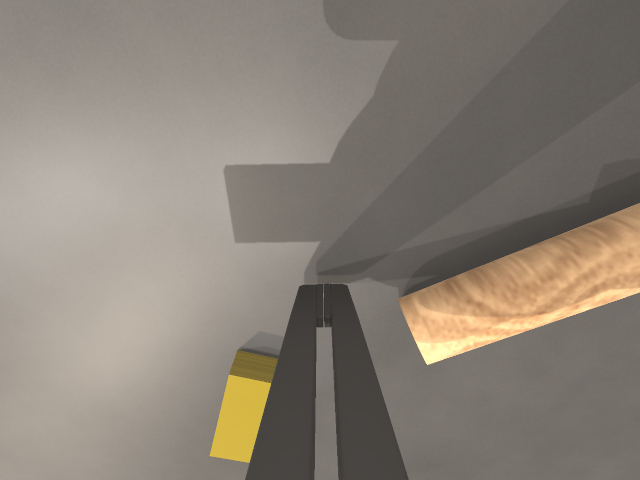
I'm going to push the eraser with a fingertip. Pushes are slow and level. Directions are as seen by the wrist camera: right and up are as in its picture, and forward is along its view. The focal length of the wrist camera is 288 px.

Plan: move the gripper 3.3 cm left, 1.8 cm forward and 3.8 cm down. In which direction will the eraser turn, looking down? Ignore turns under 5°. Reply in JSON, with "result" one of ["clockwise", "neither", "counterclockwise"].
{"result": "counterclockwise"}

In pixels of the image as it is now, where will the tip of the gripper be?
(241, 374)
